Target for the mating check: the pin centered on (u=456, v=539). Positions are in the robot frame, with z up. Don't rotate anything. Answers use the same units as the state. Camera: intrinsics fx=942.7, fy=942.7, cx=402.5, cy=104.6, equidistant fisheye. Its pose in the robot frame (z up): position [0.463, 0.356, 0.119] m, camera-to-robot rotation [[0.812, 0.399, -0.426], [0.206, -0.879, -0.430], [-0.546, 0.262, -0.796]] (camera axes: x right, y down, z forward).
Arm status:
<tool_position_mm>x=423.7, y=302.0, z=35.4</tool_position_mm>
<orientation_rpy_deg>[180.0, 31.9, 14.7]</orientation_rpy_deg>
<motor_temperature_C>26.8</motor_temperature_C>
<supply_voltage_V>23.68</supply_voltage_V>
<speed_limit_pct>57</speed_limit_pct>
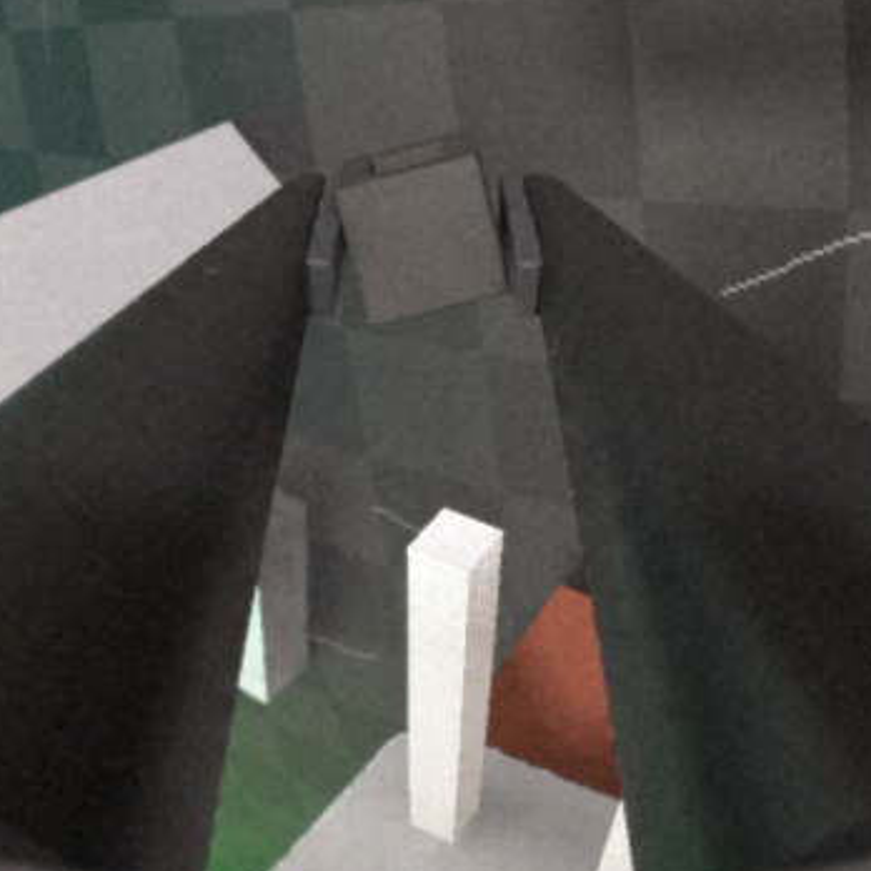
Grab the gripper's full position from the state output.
x=423.7, y=302.0, z=35.4
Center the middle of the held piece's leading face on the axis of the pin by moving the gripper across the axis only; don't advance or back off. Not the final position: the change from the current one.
x=14.4, y=3.8, z=21.8
